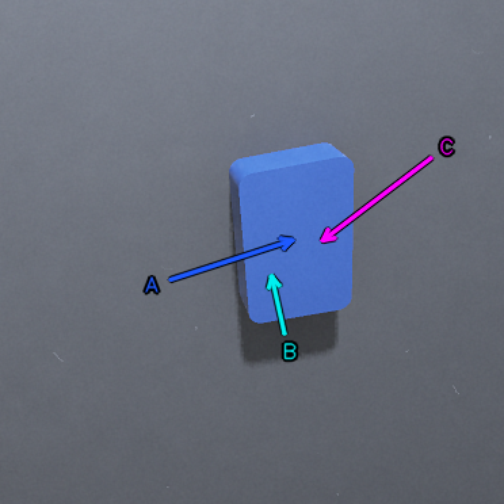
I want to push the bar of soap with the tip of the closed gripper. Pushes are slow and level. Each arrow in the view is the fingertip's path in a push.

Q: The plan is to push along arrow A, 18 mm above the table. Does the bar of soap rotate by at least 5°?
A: No
